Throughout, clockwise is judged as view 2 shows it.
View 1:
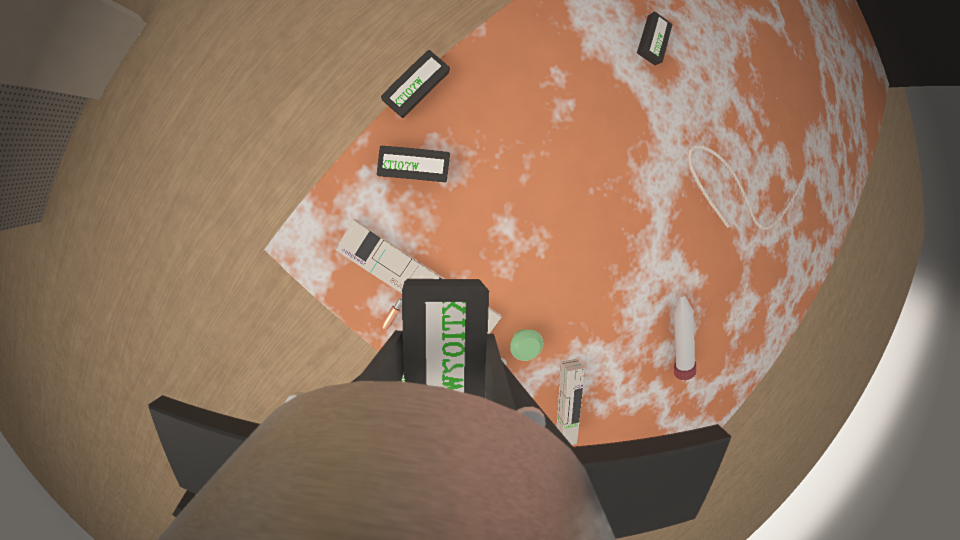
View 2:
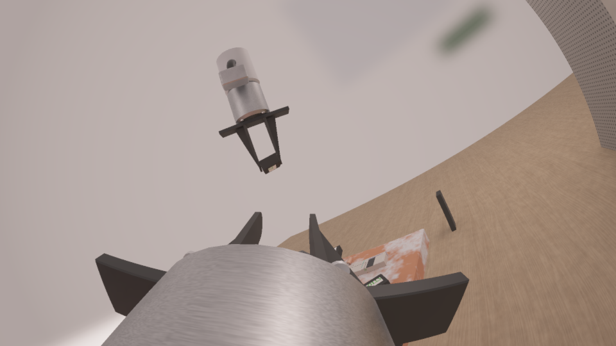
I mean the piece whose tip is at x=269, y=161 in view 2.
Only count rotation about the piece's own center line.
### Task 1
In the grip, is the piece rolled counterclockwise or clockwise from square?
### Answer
Counterclockwise
